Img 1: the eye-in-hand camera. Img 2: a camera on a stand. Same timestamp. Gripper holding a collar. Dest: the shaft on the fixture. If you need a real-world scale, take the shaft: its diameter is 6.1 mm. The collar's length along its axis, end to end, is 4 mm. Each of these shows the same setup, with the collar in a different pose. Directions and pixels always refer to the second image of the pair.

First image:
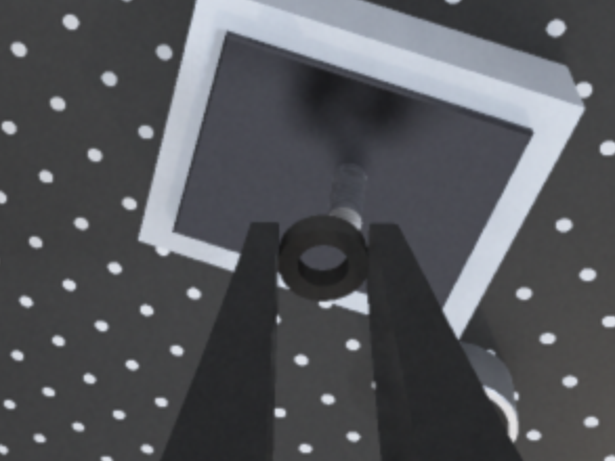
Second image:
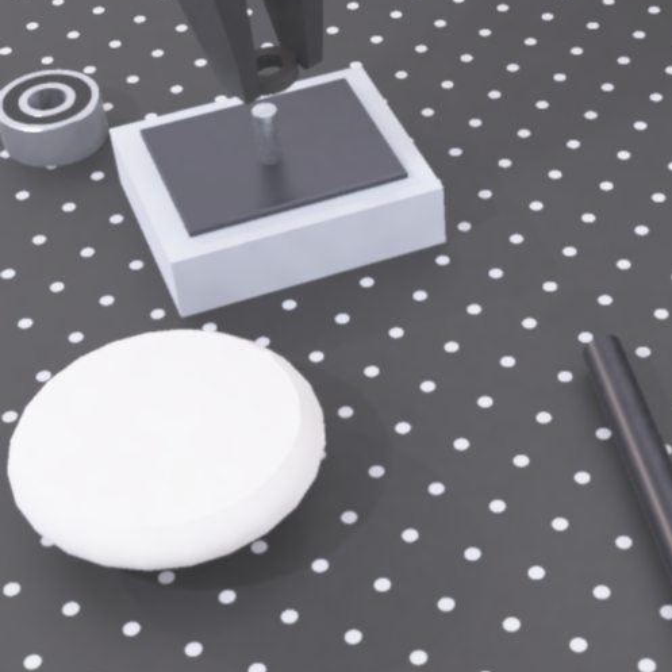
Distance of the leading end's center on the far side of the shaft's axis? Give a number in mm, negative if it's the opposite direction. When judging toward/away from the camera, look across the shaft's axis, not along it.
1.0
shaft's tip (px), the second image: [264, 110]

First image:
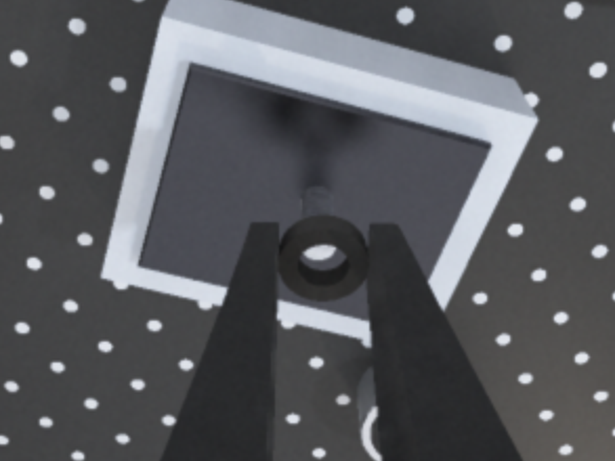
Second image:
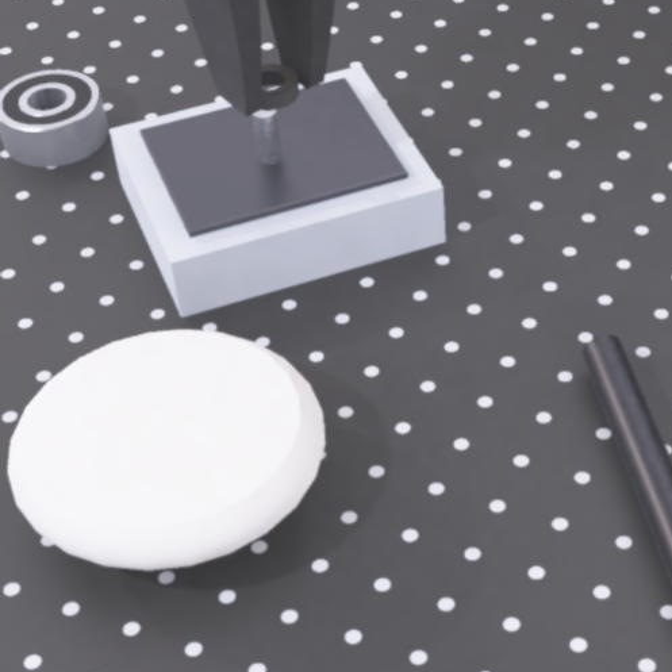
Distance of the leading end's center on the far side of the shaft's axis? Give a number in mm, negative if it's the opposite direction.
-4.5
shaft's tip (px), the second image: [264, 110]

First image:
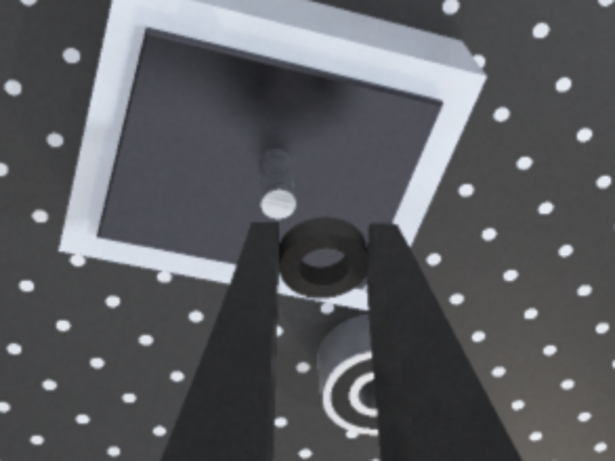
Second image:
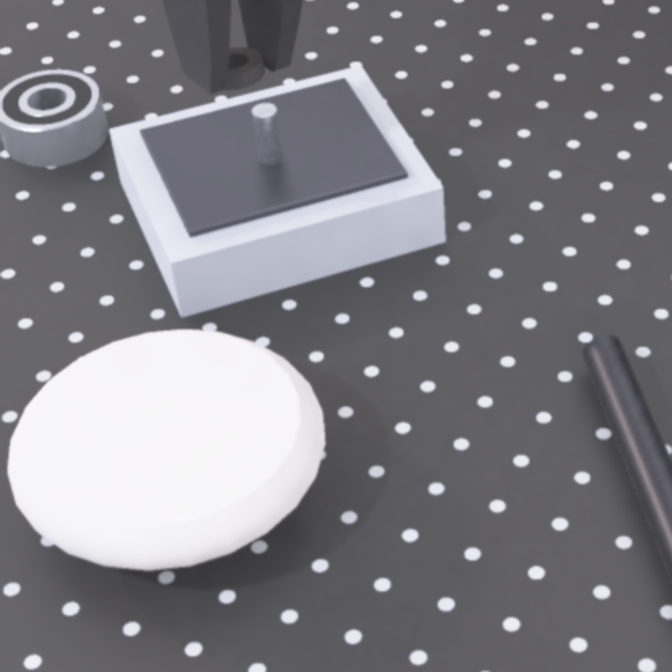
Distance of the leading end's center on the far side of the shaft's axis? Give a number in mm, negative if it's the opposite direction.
-2.9
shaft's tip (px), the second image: [264, 110]

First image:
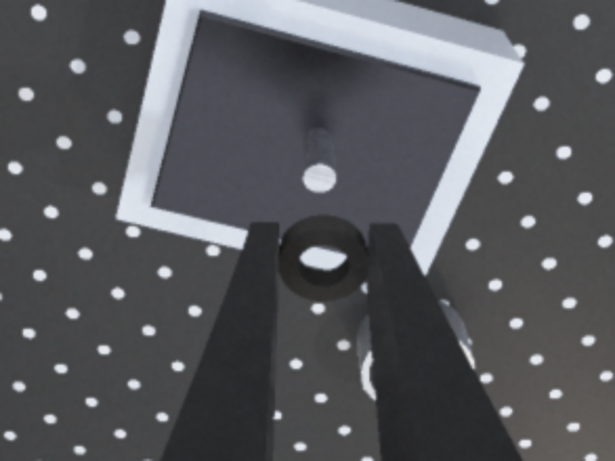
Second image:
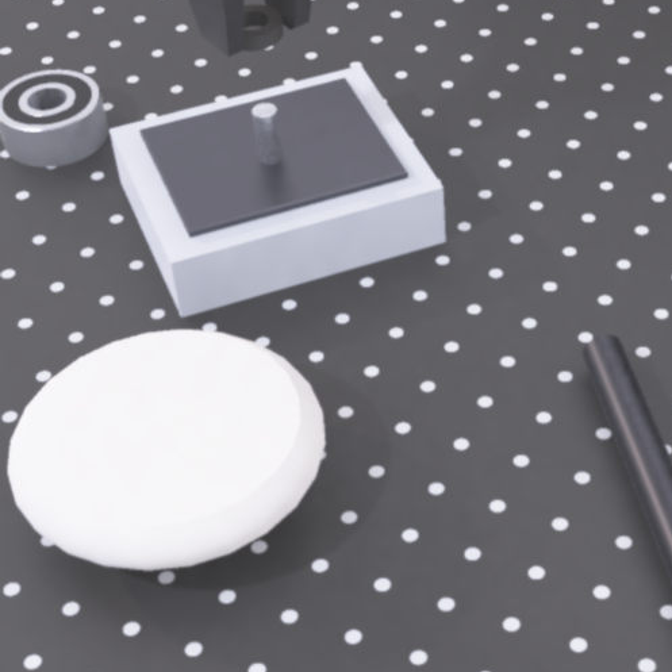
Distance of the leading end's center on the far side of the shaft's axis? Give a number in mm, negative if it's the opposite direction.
0.0
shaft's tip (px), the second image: [264, 110]

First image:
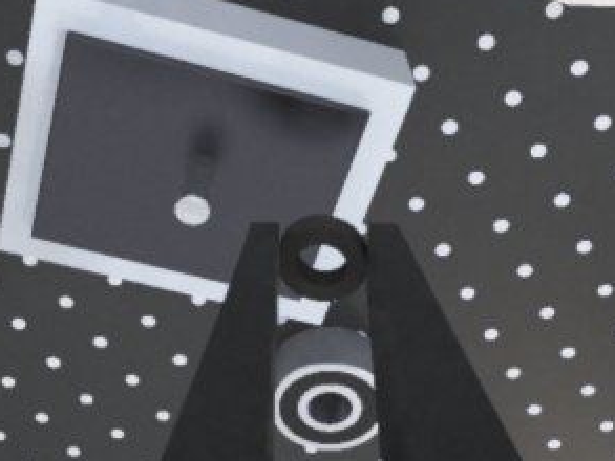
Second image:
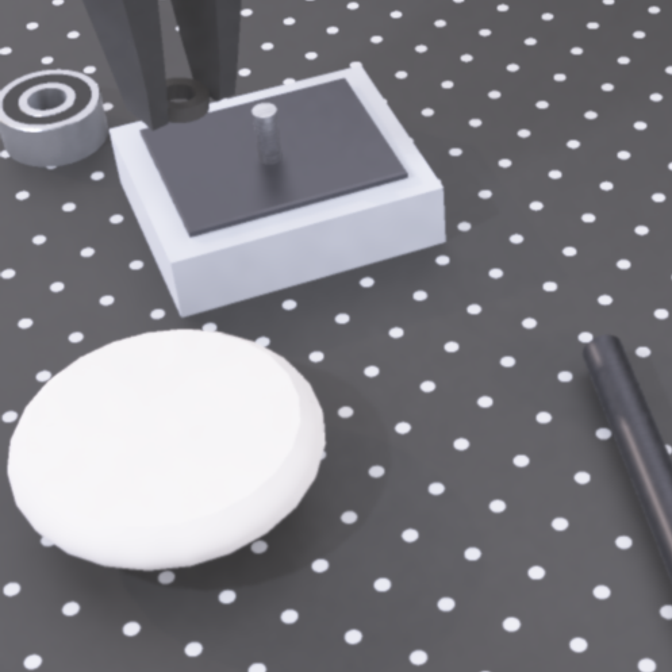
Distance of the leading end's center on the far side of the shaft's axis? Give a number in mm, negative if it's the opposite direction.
-10.8
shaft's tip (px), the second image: [264, 110]
